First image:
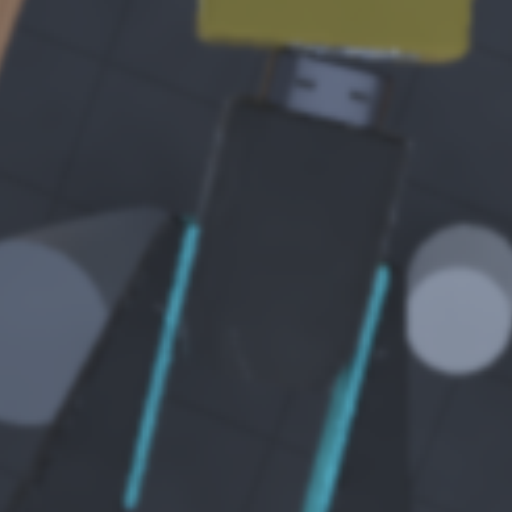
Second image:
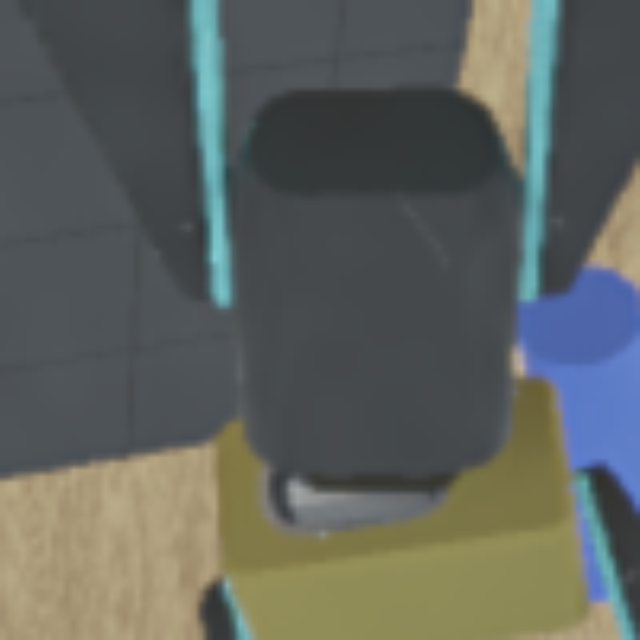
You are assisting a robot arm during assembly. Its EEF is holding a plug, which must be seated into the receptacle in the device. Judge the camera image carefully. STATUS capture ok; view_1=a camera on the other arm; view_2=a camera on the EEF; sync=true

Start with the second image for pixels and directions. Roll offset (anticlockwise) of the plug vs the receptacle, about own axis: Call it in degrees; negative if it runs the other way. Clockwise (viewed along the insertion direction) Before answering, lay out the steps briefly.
Across its leading end, its midline runs from (291, 460) to (462, 458)
Matched to the receptacle, that would run from (291, 465) to (462, 454)
So it's rolled about 4° clockwise
Answer: -4

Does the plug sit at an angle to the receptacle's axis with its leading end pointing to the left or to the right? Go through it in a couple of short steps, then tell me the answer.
Leading end at (377, 459)
30 mm back along its center line: (375, 192)
If it were straight, that would be at (310, 232)
The difference has a component of 74.0 px to the right
At about 14.82 px/mm, that's 74.0 / 14.82 = 5.0 mm
Its back end leans asin(5.0 / 30) = 10° that way, so its leading end points to the left
Answer: Left

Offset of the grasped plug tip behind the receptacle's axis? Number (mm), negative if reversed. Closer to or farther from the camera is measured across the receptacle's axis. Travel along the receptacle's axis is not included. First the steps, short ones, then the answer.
The second image: leading end at (377, 459), receptacle at (355, 479)
The first image: leading end at (333, 61), receptacle at (353, 51)
Let g be the gap along the axis, d the offset away from the second image's camera, and s the offset to the right in the second image
s ≈ 2.1 mm
In the second image it looks 0.9 mm out along the axis: 0.52 g + 0.85 d - 0.01 s = 0.9
In the first image it looks 1.3 mm out along the axis: 1.0 g + 0.06 d = 1.3
Solving: g = 1.3 mm, d = 0.3 mm
Answer: 0.3

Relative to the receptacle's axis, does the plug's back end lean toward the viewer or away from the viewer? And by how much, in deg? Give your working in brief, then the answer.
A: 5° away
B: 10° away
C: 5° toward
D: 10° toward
If it were straight, the plug would be seen about 32° from end-on
It's seen about 37° from end-on
Its back end leans 37 - 32 = 5° away from the viewer, so its leading end points toward the viewer
Answer: A
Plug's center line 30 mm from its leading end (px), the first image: (267, 327)
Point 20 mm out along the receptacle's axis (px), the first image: (338, 237)
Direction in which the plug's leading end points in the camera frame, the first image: [0.24, -0.97, -0.09]
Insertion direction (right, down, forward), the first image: [0.08, -1.00, -0.01]
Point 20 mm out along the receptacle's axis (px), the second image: (310, 338)
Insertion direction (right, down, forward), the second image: [0.15, 0.49, 0.86]
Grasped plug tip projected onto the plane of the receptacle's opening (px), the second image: (379, 467)
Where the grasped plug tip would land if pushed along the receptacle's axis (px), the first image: (334, 50)

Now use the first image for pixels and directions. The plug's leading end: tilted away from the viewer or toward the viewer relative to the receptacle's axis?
Toward
